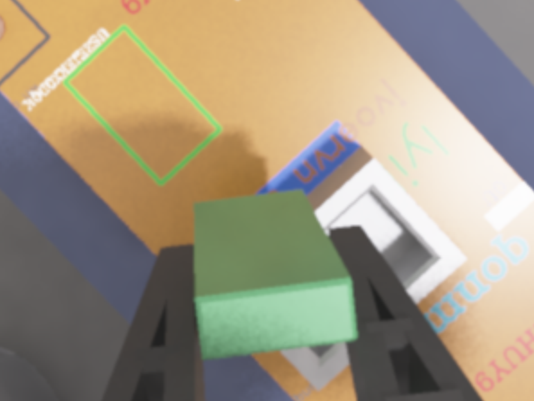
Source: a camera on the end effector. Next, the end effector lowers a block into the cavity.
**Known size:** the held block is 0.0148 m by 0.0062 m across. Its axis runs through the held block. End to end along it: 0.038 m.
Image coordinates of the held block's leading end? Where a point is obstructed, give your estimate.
(250, 217)
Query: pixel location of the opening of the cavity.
(345, 276)
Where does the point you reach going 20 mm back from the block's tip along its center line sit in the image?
(261, 261)
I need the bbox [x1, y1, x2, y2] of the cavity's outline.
[257, 190, 434, 360]
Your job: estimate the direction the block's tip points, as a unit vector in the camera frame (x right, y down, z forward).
[-0.04, -0.09, 0.99]
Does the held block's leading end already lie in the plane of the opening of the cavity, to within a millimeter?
Yes
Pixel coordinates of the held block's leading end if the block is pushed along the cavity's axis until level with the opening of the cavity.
(250, 216)
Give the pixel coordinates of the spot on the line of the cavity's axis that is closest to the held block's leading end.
(346, 277)
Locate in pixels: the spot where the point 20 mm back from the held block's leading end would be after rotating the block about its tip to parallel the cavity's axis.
(254, 259)
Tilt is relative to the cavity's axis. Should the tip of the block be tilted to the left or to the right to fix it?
The tip should be tilted to the right.
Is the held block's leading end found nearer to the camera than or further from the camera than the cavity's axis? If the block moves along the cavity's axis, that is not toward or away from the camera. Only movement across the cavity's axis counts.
Nearer
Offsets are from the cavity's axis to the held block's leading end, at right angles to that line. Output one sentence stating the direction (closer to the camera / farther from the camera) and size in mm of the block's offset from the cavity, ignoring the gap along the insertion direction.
The block is 11.5 mm closer to the camera.
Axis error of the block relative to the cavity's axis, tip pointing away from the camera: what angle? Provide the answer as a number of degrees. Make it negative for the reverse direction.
-1
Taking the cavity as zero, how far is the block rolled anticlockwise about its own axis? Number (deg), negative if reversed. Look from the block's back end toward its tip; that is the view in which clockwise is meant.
-36
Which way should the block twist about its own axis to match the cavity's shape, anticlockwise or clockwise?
Anticlockwise
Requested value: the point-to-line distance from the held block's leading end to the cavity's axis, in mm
15.5
